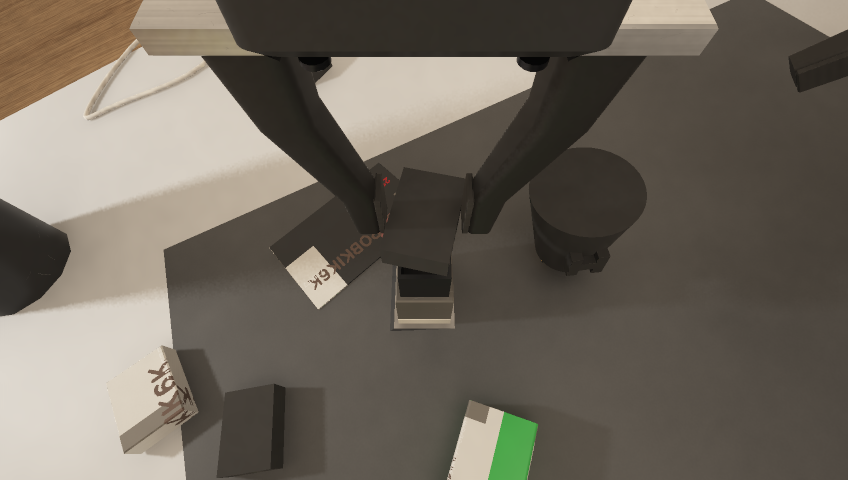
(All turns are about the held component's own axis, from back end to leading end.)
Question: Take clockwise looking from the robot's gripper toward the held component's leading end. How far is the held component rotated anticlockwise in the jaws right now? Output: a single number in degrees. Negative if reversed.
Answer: -13
